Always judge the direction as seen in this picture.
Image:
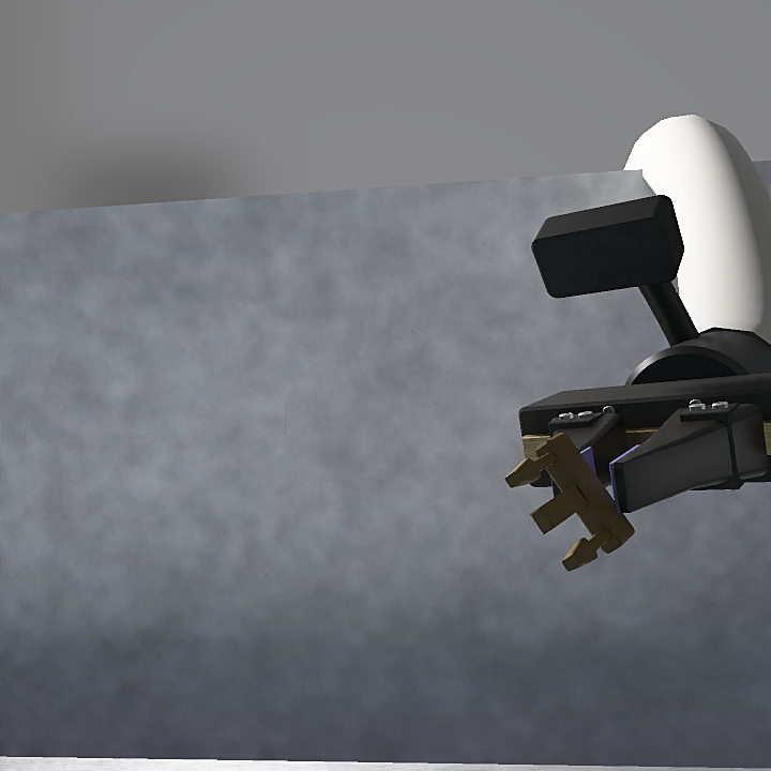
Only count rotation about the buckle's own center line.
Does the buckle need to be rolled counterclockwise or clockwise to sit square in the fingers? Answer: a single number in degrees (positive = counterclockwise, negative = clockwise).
-30
